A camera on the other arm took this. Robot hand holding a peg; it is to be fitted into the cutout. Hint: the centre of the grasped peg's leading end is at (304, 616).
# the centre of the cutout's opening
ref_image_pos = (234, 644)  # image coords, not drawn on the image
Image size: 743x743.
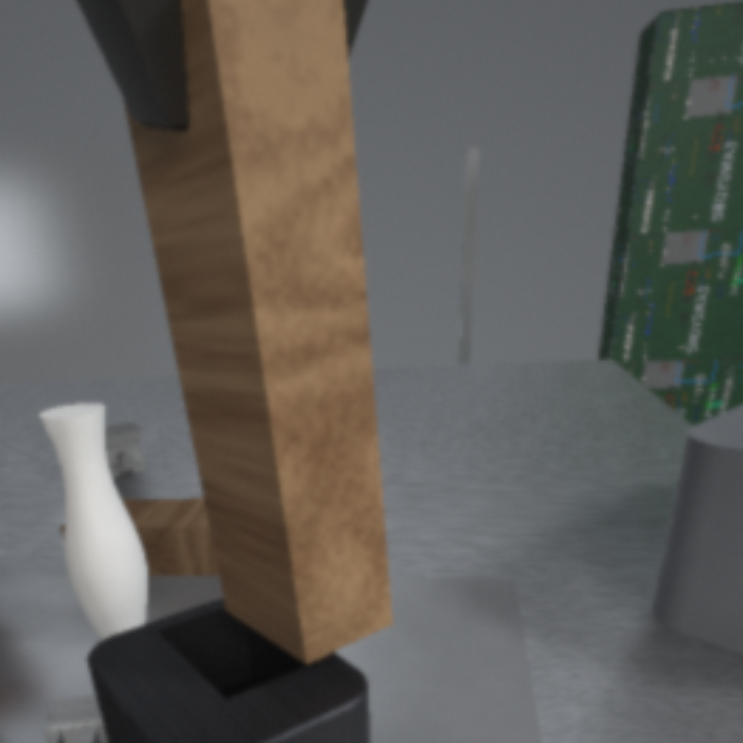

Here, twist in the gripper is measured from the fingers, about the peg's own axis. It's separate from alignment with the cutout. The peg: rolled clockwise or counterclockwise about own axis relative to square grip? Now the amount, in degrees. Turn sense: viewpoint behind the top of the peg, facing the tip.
Counterclockwise, 0.4 deg

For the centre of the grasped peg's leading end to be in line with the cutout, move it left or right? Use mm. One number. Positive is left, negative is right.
18.5

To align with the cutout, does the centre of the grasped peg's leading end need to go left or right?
Left

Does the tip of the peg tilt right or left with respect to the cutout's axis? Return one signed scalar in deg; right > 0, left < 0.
3.4

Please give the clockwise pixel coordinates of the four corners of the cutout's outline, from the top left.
(156, 630), (241, 601), (321, 660), (225, 699)

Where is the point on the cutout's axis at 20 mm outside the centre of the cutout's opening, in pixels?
(225, 573)

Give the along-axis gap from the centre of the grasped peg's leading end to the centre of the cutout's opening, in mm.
5.8 mm

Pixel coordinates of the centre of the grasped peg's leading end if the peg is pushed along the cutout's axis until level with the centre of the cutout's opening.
(306, 636)

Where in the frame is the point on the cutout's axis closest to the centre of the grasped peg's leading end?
(232, 625)

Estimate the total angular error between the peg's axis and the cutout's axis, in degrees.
3.9 deg
